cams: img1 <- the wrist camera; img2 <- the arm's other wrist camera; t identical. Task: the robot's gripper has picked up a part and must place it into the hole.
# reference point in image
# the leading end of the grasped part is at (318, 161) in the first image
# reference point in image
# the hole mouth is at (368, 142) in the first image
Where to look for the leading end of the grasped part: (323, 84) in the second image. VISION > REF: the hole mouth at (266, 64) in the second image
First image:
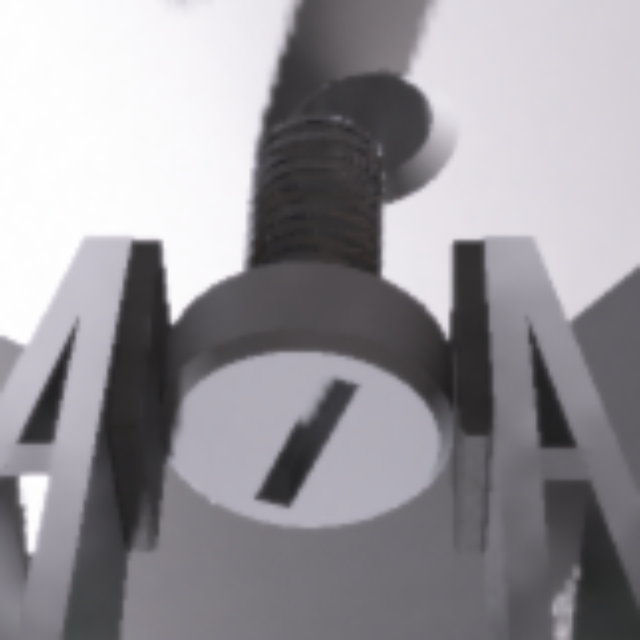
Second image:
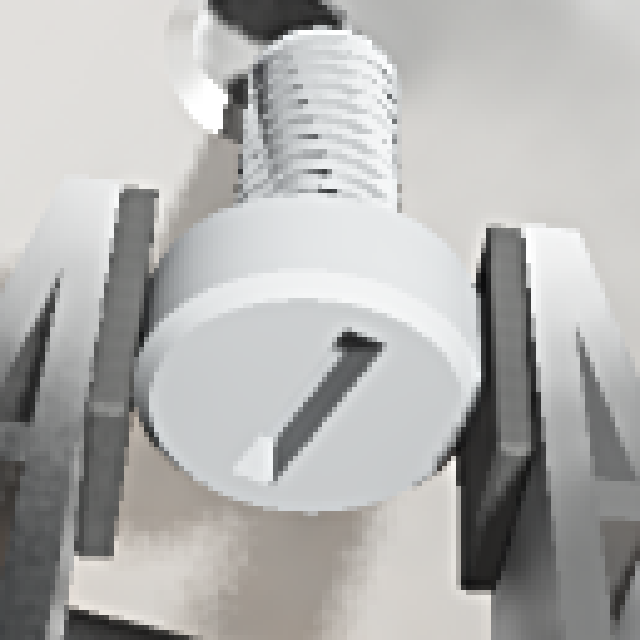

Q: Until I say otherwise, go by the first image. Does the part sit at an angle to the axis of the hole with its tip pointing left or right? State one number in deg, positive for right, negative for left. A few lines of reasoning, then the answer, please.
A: Tip at (318, 161)
30 mm back along its center line: (306, 414)
If it were straight, that would be at (381, 422)
The difference has a component of 69.4 px left
At about 12.89 px/mm, that's 69.4 / 12.89 = 5.4 mm
Its back end leans asin(5.4 / 30) = 10° that way, so its tip points right
So: 10
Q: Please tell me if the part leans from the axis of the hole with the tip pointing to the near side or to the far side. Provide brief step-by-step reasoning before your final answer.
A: If it were straight, the part would be seen about 44° from end-on
It's seen about 40° from end-on
Its back end leans 44 - 40 = 4° to the near side, so its tip points to the far side
So: Far side
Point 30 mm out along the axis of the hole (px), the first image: (437, 399)
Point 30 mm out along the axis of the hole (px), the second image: (159, 315)
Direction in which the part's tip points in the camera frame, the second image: [-0.01, -0.61, 0.80]
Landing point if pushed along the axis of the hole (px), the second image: (326, 75)
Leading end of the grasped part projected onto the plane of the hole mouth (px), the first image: (315, 151)
